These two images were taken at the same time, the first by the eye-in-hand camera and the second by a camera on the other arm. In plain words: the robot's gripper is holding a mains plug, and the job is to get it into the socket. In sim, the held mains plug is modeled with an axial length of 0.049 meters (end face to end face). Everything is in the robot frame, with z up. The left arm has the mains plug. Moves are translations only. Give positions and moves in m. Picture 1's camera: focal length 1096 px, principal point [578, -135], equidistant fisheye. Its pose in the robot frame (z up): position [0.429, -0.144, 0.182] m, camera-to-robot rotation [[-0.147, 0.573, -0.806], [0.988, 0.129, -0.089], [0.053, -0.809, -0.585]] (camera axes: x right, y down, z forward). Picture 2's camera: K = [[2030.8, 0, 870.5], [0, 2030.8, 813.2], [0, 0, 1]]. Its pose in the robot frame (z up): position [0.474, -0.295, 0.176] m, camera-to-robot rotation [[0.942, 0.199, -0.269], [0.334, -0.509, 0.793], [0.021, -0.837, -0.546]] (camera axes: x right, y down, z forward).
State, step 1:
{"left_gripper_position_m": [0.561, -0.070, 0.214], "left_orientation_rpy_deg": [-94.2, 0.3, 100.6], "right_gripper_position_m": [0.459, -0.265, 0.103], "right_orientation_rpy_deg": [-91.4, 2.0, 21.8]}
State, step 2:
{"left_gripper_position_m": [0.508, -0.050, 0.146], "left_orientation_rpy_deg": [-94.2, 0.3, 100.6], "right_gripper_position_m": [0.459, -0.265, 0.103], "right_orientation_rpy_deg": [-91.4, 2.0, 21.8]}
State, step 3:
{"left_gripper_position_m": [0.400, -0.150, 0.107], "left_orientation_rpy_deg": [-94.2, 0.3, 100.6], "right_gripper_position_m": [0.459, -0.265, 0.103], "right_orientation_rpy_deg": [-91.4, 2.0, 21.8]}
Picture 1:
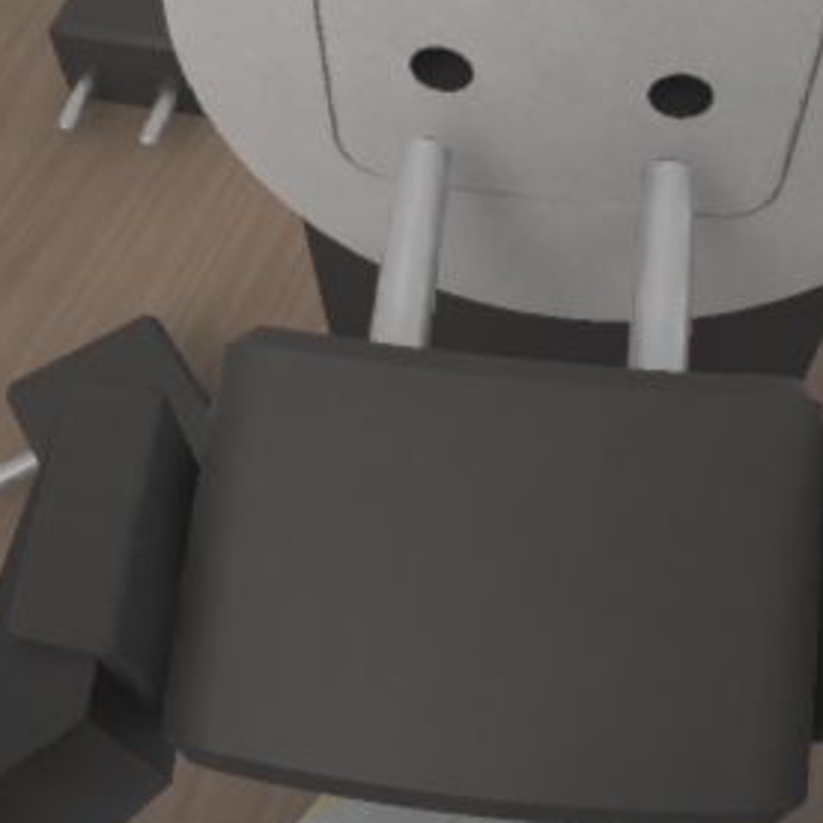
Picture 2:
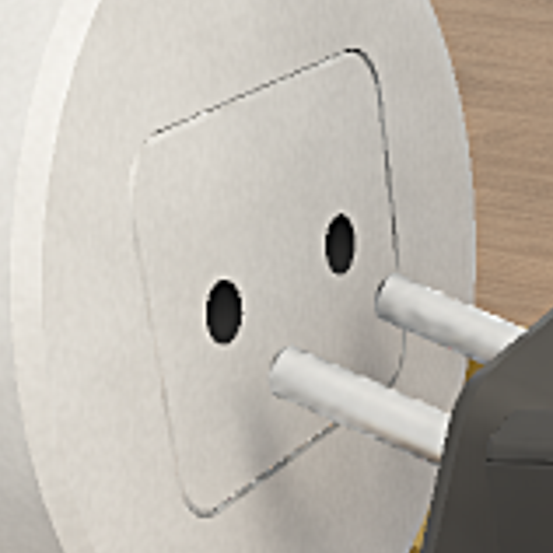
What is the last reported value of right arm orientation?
[-91.4, 2.0, 21.8]

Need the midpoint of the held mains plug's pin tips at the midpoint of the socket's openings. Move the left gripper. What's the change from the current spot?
[-0.004, 0.000, 0.004]
